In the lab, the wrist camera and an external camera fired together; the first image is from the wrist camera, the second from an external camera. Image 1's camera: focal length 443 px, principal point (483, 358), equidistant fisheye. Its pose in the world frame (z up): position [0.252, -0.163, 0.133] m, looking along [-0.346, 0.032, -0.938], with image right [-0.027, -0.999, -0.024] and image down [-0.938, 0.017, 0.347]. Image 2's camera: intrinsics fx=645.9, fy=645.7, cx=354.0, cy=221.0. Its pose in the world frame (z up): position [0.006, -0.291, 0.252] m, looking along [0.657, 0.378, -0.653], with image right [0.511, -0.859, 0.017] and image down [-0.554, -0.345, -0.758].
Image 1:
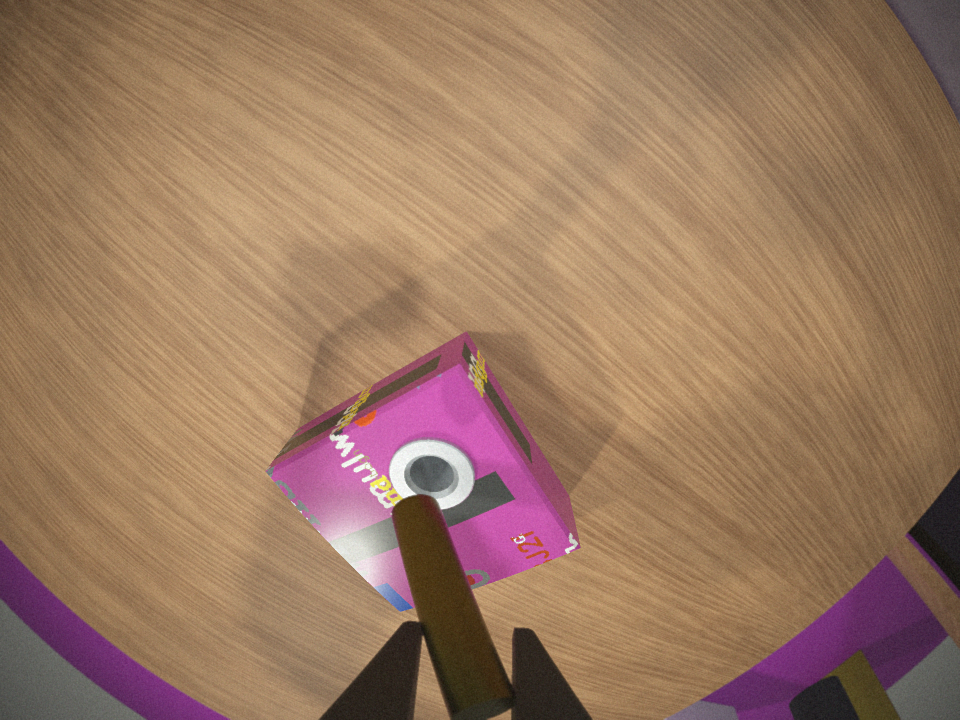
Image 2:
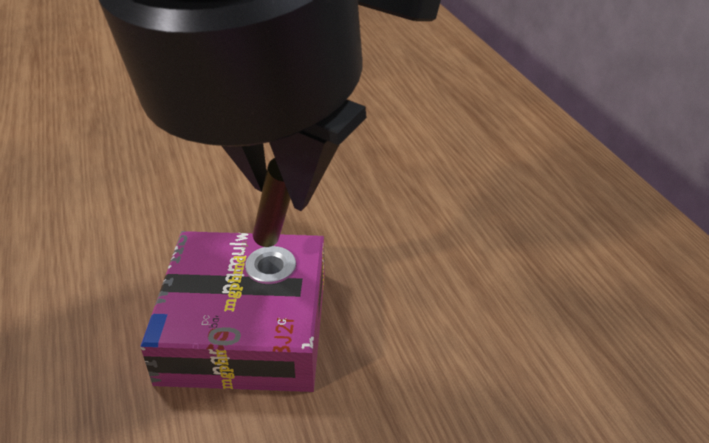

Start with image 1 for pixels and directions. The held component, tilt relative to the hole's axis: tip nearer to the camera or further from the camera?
Nearer
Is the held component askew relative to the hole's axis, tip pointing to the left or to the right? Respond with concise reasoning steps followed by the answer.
Tip at (415, 512)
50 mm back along its center line: (478, 695)
If it were straight, that would be at (375, 689)
The difference has a component of 103.9 px to the right
At about 5.76 px/mm, that's 103.9 / 5.76 = 18.0 mm
Its back end leans asin(18.0 / 50) = 21° that way, so its tip points to the left
=> Left
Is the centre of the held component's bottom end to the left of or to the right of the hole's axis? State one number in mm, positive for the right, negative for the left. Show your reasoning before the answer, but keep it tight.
Tip at (415, 512), hole at (431, 477)
Gap along the axis ≈ 16.3 mm
Pushed straight in, it lands at (424, 475)
Its miss has a component of 6.9 px to the left
Scale that way ≈ 3.56 px/mm
Offset = 6.9 / 3.56 = 1.9 mm
=> -1.9
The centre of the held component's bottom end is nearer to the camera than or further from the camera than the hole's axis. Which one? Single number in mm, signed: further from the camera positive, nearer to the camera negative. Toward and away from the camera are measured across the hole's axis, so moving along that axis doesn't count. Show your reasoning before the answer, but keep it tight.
Image 1: tip at (415, 512), hole at (431, 477)
Image 2: tip at (265, 235), hole at (270, 262)
Let g be the gap along the axis, d the offset away from image 1's camera, and s the offset to the right in image 1
s ≈ -1.9 mm
In image 1 it looks 9.5 mm out along the axis: 0.6 g + 0.8 d + 0.01 s = 9.5
In image 2 it looks 12.9 mm out along the axis: 0.72 g - 0.39 d - 0.57 s = 12.9
Solving: g = 16.3 mm, d = -0.3 mm
=> -0.3
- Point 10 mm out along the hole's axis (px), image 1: (426, 499)
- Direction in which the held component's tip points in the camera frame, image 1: [-0.32, -0.44, 0.84]
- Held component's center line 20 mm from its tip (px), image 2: (271, 213)
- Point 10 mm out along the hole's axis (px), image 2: (269, 247)
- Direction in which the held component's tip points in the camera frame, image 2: [-0.24, 0.52, 0.82]
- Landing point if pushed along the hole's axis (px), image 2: (268, 260)
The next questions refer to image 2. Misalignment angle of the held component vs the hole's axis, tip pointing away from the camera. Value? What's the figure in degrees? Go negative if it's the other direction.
19
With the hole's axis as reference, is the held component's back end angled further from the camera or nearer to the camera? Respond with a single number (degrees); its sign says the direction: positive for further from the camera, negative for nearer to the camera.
-19
